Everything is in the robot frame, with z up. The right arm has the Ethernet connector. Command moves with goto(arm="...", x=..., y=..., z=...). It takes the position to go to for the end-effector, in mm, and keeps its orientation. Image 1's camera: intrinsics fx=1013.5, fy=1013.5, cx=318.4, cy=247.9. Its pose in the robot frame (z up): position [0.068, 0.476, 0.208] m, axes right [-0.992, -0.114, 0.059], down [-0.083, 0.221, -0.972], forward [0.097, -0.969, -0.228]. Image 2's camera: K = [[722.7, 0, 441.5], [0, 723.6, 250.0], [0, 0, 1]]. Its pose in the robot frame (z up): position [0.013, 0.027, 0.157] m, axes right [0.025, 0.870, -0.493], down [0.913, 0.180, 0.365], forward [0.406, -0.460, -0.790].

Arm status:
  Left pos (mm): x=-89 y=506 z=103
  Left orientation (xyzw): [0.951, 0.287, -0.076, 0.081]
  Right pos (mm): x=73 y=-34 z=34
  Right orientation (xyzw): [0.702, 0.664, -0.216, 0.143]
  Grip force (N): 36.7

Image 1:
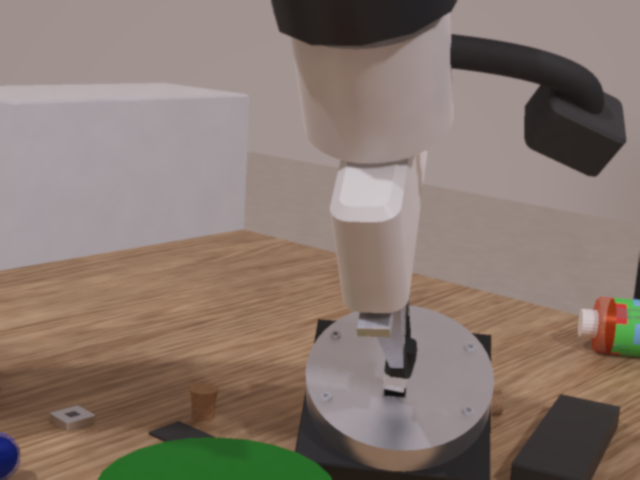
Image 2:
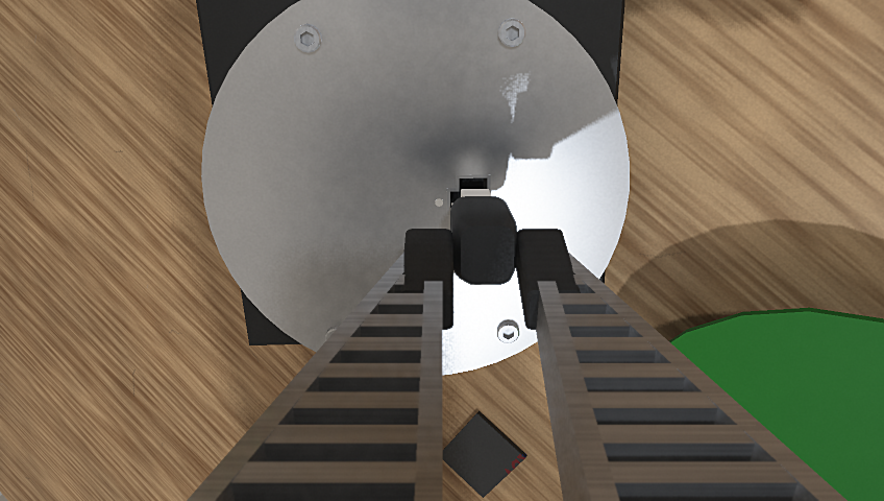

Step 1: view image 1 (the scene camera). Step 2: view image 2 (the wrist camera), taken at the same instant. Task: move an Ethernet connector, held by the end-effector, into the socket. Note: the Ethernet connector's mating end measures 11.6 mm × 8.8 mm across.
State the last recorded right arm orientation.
[0.702, 0.664, -0.216, 0.143]

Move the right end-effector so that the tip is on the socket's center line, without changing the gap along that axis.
goto(arm="right", x=72, y=-34, z=34)
